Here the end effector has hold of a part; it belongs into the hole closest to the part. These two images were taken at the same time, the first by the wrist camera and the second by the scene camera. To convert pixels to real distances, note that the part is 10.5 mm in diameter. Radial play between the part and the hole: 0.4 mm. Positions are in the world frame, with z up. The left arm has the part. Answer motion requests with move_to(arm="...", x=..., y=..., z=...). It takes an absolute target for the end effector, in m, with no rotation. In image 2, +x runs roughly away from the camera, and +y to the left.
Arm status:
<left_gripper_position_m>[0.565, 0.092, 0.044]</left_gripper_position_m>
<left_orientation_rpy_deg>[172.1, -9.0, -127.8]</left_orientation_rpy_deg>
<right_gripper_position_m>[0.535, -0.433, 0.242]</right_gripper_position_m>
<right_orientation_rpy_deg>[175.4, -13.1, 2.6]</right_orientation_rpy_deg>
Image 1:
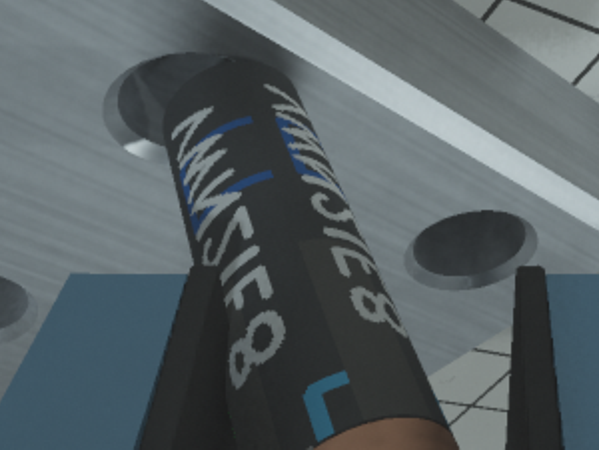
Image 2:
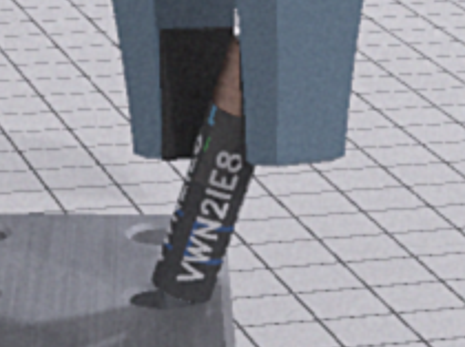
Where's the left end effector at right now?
[0.565, 0.092, 0.044]

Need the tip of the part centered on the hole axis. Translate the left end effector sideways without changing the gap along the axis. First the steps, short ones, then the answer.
Now at [0.565, 0.092, 0.044]
Move by [0.001, 0.003, 0.000]
x: 0.565 + 0.001 = 0.566
y: 0.092 + 0.003 = 0.095
z: 0.044 + 0.000 = 0.044
Answer: move_to(arm="left", x=0.566, y=0.095, z=0.044)
